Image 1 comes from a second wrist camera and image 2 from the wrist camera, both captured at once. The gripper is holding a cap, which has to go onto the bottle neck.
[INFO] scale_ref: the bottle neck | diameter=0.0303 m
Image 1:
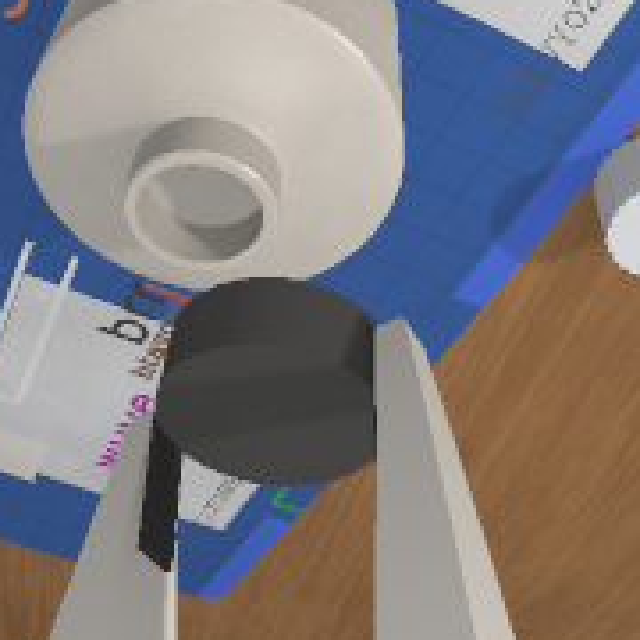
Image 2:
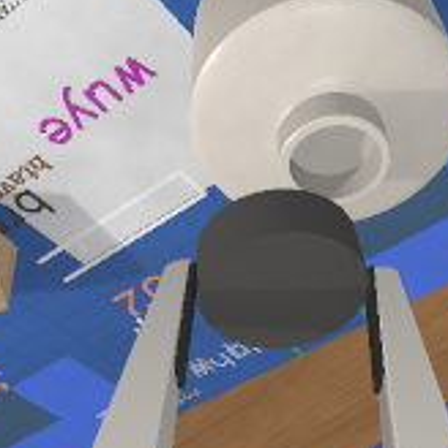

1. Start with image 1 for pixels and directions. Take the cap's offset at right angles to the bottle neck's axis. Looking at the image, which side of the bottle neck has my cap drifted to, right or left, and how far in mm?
Right, 17.6 mm
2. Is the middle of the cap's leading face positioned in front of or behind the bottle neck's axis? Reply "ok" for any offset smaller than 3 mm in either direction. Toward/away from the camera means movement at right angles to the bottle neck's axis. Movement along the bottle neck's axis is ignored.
in front
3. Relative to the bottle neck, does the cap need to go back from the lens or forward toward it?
Back from the lens, 6.3 mm.
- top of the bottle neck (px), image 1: (199, 215)
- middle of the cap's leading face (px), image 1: (280, 354)
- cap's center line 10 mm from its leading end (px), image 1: (273, 403)
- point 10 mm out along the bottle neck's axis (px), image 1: (192, 250)
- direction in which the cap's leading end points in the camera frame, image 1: [0.13, -0.74, 0.66]
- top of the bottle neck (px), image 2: (335, 163)
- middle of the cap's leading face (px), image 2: (276, 249)
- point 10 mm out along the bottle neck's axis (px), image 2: (340, 187)
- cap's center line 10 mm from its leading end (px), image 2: (281, 282)
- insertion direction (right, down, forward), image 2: [-0.05, -0.68, 0.74]
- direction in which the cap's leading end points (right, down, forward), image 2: [-0.10, -0.67, 0.73]
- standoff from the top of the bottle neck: 38.0 mm
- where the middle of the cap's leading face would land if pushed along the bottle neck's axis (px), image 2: (268, 149)
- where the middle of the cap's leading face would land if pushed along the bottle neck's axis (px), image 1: (294, 202)
